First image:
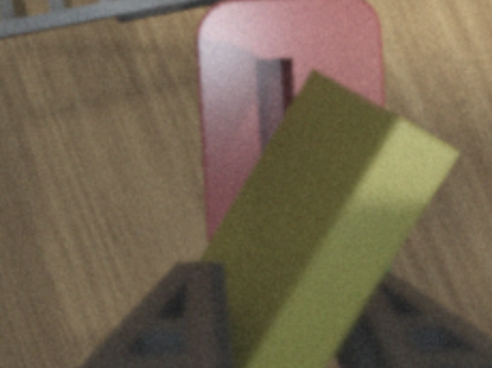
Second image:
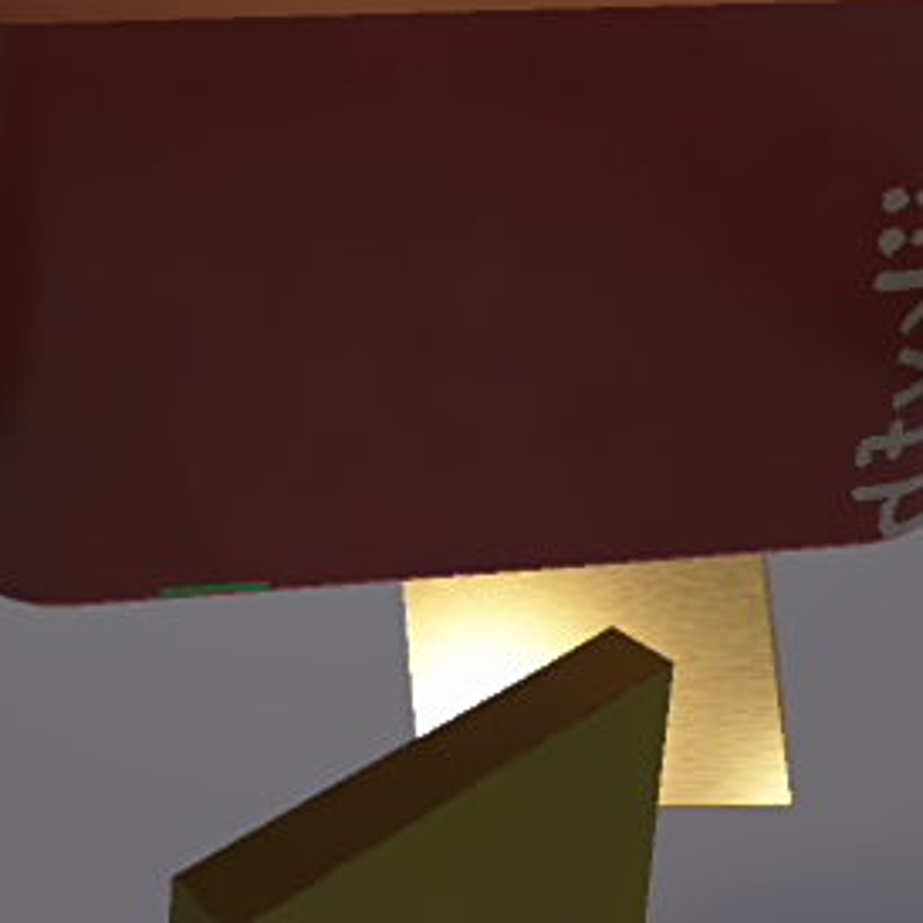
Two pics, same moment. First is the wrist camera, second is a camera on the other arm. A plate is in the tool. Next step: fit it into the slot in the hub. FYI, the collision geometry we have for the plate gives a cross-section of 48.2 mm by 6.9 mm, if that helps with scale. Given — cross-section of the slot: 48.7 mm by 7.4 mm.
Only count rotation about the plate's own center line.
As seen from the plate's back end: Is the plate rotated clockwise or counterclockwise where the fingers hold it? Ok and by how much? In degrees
Clockwise, 31 degrees
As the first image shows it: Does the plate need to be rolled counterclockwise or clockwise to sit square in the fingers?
Counterclockwise
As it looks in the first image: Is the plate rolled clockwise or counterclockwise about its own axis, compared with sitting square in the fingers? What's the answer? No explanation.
Clockwise
